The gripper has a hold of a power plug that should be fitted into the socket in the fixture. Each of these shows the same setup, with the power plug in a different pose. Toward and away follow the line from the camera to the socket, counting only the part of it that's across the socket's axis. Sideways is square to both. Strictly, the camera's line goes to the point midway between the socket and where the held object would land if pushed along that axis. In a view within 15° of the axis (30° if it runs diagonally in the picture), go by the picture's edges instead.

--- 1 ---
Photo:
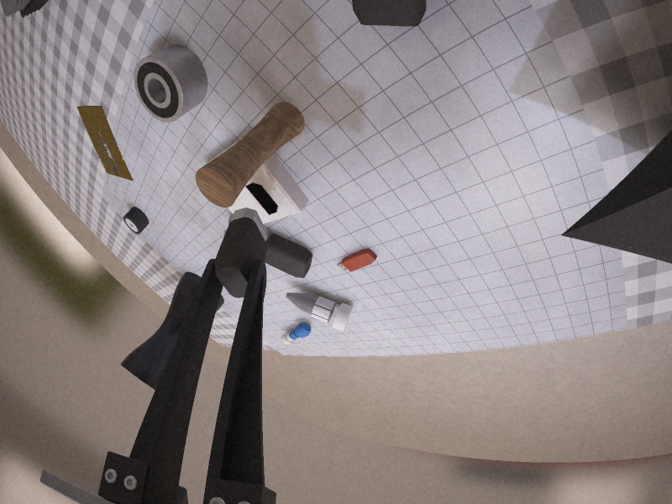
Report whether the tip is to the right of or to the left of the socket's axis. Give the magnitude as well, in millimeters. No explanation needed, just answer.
Right, 5 mm
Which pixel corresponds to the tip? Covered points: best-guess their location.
(252, 223)

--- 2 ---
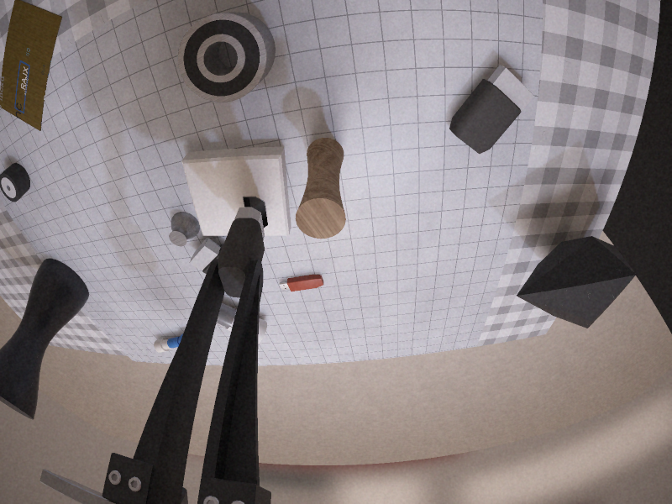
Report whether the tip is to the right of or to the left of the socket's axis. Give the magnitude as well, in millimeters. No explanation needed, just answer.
0 mm
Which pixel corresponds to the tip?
(252, 223)

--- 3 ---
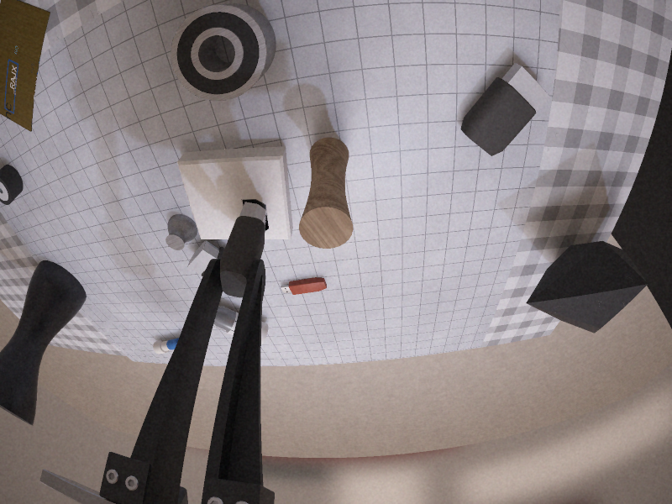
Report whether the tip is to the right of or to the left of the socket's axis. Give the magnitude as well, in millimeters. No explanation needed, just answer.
0 mm
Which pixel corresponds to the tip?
(255, 218)

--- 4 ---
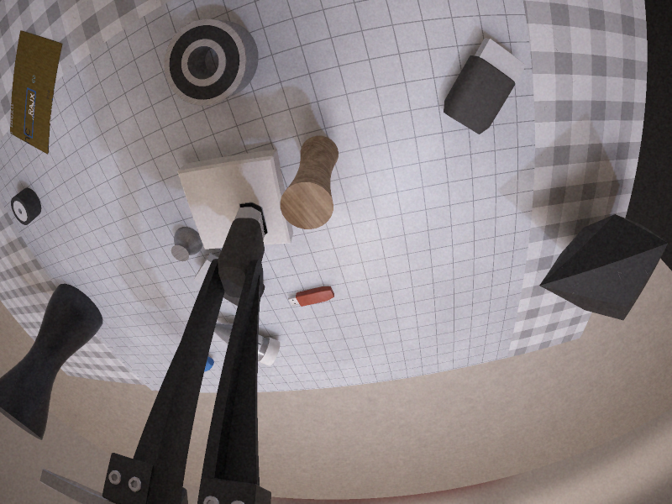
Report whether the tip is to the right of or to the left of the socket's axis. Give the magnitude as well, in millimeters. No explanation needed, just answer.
0 mm
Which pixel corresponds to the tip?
(252, 223)
